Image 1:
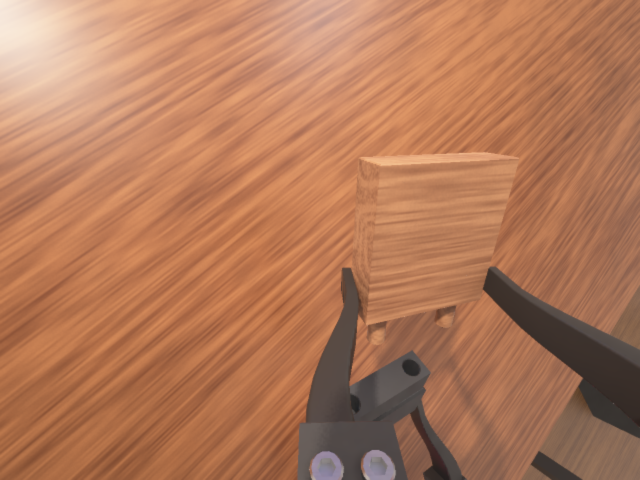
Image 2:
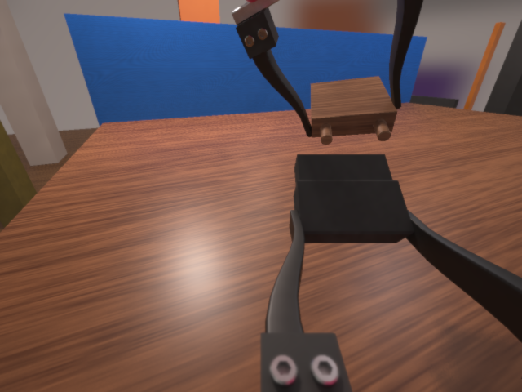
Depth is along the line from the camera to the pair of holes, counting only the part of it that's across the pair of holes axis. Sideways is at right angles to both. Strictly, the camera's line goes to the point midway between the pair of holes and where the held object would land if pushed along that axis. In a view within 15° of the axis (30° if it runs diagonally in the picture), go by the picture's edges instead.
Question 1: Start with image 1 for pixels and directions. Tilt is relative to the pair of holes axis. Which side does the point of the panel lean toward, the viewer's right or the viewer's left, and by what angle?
The viewer's right, 8°
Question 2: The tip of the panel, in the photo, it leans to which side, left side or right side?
right
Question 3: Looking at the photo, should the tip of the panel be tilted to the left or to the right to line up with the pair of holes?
To the left.
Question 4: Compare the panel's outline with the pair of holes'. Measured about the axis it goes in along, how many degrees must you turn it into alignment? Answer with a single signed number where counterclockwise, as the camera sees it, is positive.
+10 degrees
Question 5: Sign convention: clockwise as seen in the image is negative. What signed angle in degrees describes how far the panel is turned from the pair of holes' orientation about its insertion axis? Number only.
-10
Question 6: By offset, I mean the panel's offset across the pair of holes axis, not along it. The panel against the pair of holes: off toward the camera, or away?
away
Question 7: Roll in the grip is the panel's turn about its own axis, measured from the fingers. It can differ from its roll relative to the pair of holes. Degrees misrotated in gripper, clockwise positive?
-16°
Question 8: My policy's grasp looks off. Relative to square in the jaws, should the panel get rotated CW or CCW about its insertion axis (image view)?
CW
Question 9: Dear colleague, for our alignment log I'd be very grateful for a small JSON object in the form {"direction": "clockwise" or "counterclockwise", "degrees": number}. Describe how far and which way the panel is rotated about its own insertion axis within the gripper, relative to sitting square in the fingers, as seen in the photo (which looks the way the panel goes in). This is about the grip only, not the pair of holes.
{"direction": "counterclockwise", "degrees": 16}
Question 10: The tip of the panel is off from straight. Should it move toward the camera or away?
away
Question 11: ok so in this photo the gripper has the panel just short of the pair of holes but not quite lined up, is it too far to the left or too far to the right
too far to the right
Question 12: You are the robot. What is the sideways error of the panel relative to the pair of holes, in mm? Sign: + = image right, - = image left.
+3.3 mm
